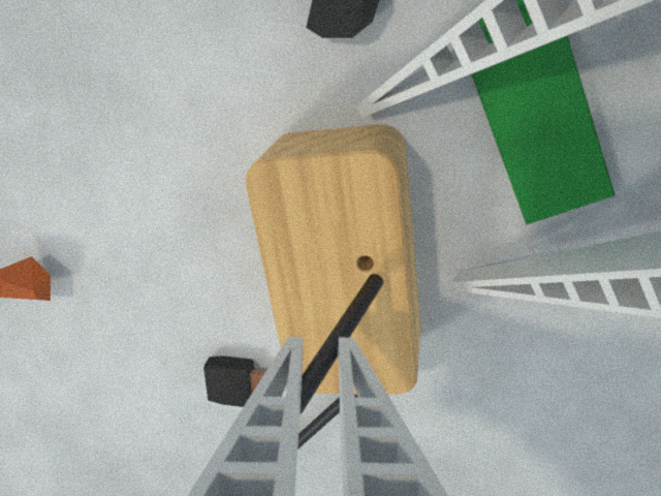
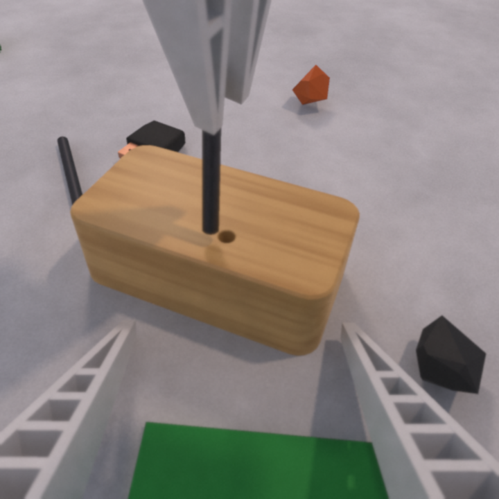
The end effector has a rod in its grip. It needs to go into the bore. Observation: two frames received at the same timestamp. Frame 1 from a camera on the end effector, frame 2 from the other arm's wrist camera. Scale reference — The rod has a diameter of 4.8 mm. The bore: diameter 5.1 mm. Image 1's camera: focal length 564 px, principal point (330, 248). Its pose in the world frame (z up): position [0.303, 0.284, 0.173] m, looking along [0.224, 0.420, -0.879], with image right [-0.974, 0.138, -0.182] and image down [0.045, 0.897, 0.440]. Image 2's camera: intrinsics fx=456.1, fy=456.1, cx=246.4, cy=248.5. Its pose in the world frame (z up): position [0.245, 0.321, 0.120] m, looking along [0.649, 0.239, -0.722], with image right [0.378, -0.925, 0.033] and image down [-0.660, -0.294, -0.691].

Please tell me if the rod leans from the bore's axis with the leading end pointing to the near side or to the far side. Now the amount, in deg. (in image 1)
10° to the near side
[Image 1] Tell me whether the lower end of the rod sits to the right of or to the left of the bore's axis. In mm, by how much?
4.3 mm right
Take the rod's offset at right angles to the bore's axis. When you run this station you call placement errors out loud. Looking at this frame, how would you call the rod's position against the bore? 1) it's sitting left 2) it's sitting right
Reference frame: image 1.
2
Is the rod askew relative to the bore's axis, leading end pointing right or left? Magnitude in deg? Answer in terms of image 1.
13° right
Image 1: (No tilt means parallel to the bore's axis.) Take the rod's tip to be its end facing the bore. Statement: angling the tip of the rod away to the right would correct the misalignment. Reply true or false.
false
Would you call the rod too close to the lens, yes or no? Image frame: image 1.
No
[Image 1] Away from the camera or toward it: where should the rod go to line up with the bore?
Toward it
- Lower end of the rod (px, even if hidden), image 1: (376, 279)
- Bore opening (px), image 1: (365, 263)
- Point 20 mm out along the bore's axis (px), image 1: (355, 299)
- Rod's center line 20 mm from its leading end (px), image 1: (349, 321)
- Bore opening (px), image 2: (226, 236)
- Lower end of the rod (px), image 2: (210, 231)
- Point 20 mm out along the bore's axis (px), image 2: (226, 181)
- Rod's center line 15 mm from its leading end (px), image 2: (211, 181)
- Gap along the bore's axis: 3.5 mm
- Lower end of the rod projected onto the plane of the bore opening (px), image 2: (210, 240)
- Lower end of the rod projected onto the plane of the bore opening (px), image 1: (377, 273)
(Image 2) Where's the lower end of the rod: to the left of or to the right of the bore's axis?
Left
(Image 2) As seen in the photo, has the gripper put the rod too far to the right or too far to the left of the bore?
It has put it too far to the left.
